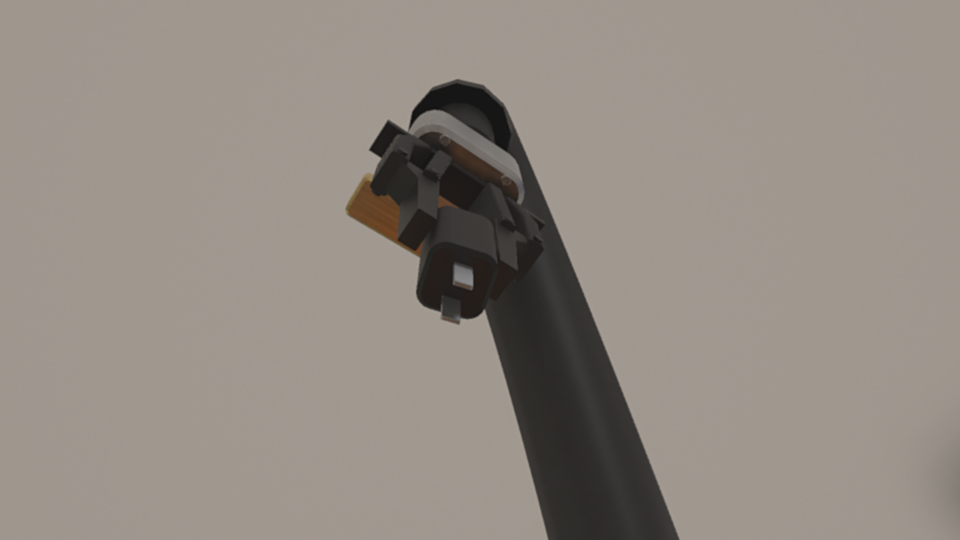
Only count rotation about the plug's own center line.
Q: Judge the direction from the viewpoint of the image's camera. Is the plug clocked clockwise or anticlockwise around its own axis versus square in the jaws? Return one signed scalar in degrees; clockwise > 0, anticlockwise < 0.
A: -15
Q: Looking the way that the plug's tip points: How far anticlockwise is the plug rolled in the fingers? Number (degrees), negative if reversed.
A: -15
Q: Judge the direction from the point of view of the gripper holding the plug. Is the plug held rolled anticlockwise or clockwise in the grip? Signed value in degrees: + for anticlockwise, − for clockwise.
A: -15
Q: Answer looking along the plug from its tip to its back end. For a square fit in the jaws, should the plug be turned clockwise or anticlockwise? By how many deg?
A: 15° clockwise
